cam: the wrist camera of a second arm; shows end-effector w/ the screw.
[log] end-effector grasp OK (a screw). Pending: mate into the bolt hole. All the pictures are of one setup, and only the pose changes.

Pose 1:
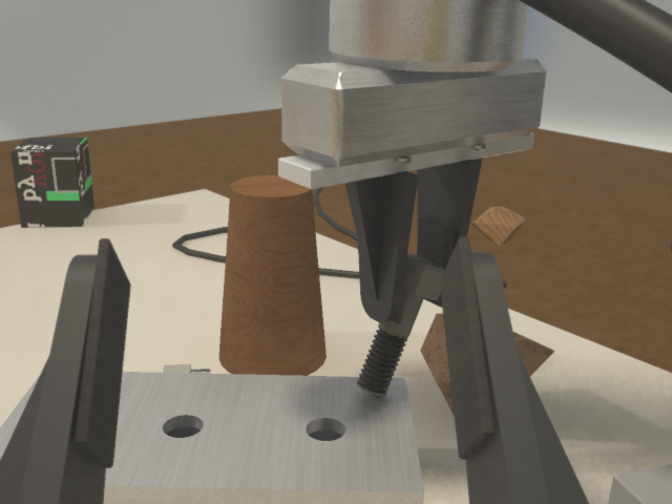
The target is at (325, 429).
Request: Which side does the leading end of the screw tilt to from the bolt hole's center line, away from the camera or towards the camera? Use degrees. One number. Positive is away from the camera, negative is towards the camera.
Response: -14

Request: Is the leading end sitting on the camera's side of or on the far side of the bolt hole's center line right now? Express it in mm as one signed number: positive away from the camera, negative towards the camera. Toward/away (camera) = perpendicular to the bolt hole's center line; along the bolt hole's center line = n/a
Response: 22.8

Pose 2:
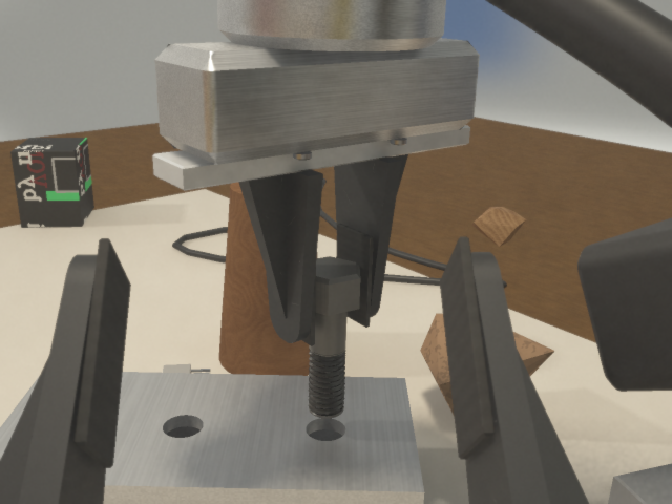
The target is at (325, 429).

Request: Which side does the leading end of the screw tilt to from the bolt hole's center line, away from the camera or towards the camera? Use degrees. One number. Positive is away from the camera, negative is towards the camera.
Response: 0

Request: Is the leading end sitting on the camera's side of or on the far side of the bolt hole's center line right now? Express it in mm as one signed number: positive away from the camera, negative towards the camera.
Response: 0.0

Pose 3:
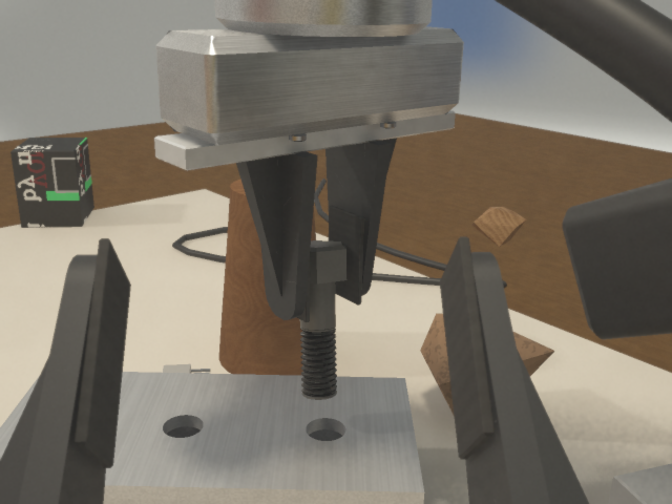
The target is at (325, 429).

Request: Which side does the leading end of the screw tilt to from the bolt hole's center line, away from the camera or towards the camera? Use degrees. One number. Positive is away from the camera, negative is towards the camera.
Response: -13

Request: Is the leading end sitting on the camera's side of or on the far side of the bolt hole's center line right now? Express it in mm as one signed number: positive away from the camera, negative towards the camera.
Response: 3.3
